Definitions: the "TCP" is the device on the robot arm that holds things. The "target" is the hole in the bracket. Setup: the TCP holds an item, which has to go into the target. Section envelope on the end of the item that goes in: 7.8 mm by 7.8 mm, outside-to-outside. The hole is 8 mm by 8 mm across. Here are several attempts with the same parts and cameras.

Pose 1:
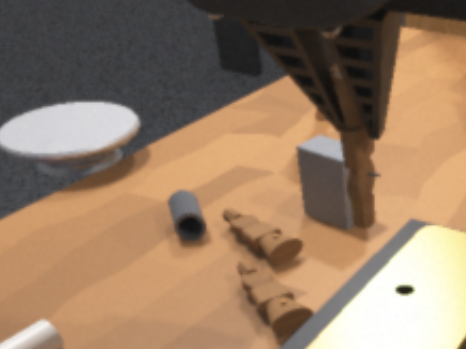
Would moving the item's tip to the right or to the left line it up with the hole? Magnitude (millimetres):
15.2 mm right

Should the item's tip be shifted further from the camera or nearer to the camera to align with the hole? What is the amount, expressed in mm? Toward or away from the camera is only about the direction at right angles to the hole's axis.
7.9 mm further

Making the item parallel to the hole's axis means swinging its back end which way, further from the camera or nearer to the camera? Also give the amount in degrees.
5° further
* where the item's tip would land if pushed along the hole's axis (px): (368, 301)
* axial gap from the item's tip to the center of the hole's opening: 35.3 mm

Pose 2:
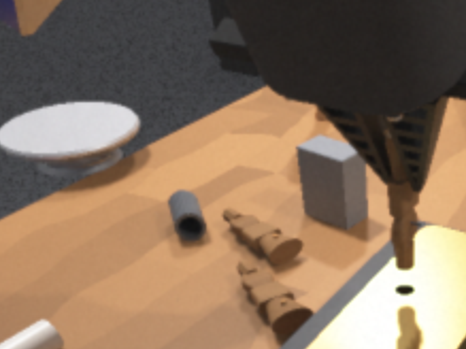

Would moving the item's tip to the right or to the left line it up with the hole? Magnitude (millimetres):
0.0 mm

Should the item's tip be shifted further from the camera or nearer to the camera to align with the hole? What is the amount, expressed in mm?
0.0 mm

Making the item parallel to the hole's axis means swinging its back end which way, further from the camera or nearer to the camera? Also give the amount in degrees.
0°
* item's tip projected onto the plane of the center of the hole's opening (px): (404, 289)
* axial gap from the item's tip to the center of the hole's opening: 11.3 mm

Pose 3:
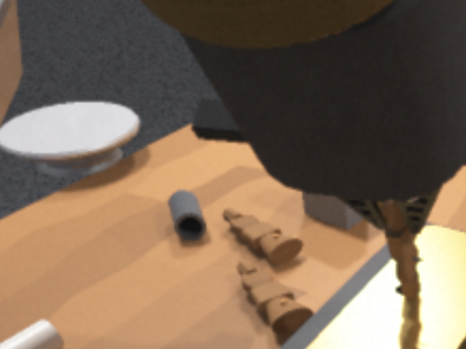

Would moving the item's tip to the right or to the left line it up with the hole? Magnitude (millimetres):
3.0 mm left

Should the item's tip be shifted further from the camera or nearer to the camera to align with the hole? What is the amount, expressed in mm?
3.3 mm further

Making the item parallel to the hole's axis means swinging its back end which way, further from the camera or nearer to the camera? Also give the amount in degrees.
14° further
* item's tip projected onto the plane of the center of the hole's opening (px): (412, 294)
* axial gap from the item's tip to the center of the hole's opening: 1.2 mm

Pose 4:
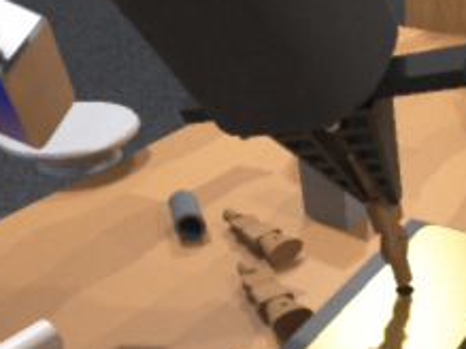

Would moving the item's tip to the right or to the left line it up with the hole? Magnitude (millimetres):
0.1 mm right

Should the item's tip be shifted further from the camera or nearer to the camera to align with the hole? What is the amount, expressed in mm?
0.1 mm further

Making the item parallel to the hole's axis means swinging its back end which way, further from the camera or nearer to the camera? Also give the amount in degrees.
6° nearer
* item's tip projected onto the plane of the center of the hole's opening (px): (404, 289)
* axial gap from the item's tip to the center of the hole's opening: 3.9 mm

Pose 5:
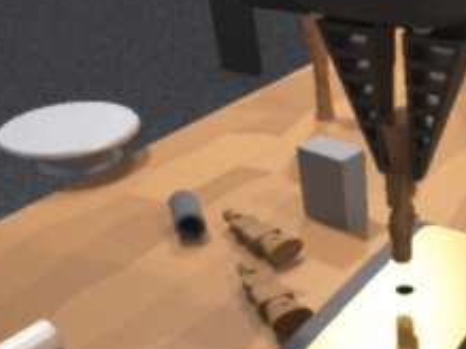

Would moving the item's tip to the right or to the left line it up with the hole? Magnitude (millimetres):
1.1 mm right

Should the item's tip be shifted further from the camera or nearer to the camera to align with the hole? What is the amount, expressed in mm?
1.2 mm further

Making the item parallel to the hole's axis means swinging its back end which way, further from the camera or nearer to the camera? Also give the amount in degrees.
2° nearer
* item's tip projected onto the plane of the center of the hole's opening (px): (402, 291)
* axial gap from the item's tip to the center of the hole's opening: 15.0 mm

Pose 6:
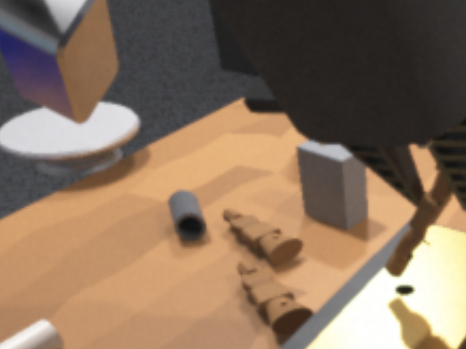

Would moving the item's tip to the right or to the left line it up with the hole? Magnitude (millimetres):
4.7 mm right

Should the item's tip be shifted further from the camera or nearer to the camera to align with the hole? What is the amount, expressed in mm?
1.3 mm nearer

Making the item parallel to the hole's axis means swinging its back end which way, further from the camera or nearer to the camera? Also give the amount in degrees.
4° further
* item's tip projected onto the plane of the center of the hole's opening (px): (393, 288)
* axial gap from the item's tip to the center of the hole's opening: 8.0 mm
